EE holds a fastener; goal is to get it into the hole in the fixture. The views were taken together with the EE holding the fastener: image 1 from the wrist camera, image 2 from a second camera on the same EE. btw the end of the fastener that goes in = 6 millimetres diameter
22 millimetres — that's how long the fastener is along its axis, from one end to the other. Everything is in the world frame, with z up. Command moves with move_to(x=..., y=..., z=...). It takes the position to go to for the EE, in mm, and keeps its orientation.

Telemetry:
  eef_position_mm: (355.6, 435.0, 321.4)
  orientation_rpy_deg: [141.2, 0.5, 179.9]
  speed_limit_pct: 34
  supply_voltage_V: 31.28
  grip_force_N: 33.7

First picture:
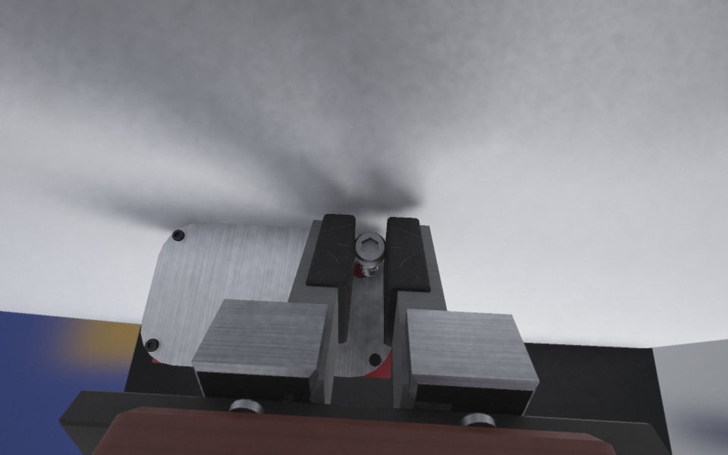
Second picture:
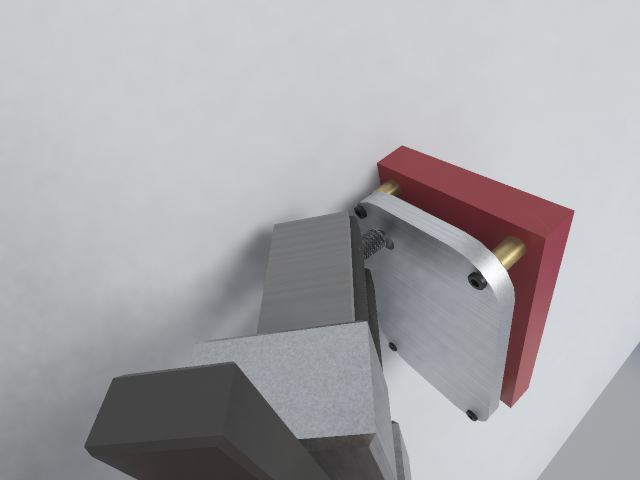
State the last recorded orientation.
[141.2, 0.5, 179.9]
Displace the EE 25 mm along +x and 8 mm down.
move_to(x=380.6, y=435.0, z=313.4)
